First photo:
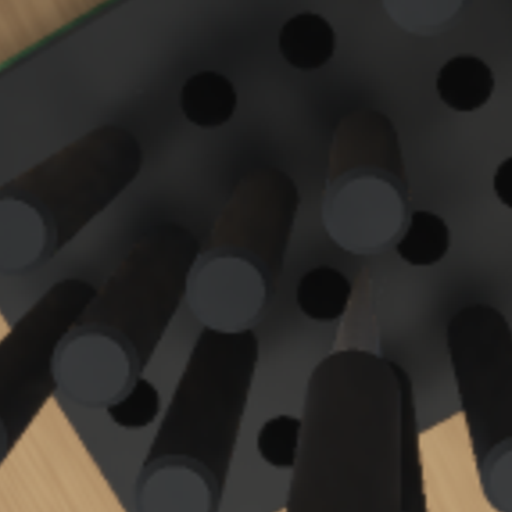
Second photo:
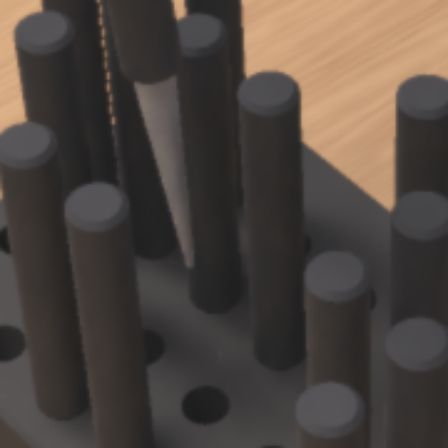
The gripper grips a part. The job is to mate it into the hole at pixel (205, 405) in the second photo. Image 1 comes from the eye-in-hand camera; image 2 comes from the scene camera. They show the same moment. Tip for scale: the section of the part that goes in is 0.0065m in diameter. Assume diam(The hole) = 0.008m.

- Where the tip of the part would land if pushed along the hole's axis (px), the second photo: (199, 364)
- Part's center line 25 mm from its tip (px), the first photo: (358, 331)
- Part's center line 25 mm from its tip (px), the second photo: (169, 156)
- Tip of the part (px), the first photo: (363, 270)
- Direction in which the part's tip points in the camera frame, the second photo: [0.10, 0.64, 0.77]
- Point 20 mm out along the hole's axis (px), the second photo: (199, 328)
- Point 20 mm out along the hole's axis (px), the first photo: (428, 266)
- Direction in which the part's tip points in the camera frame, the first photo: [0.05, -0.23, 0.97]
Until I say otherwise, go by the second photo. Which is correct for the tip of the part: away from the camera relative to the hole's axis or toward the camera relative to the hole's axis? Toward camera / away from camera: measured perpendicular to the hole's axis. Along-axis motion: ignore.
Away
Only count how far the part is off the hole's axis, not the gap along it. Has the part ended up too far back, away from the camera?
Yes
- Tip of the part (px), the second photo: (190, 264)
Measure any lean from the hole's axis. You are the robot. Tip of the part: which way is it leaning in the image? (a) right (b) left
a
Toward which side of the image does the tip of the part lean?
Right
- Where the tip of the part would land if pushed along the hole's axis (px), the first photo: (362, 235)
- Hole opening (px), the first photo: (422, 238)
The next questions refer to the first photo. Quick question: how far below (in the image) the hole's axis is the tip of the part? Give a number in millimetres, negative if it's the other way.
-0.5
